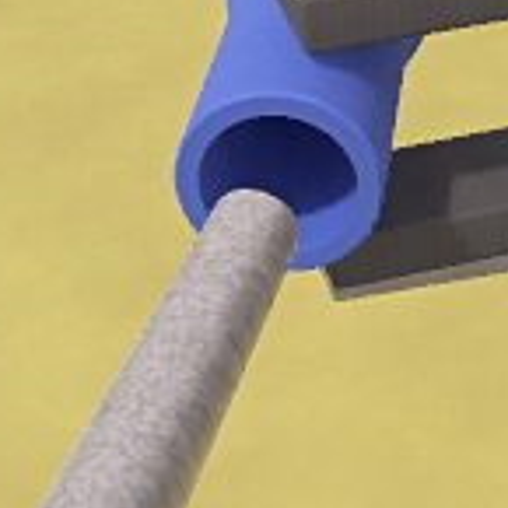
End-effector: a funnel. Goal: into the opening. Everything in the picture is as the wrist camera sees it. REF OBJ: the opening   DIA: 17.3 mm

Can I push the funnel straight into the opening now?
No. Swing the funnel's rear end 8° to the right and 9° nearer to the camera, pivoting on its tip. Shift the funnel 2.8 mm further from the camera. Then guide it straight in.
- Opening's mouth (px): (278, 186)
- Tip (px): (256, 226)
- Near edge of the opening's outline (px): (296, 118)
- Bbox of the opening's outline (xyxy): [198, 115, 358, 254]
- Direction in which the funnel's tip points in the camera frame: [0.22, -0.58, 0.79]
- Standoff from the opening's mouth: 12.8 mm
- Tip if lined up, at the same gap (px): (260, 251)
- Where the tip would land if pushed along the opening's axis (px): (274, 161)
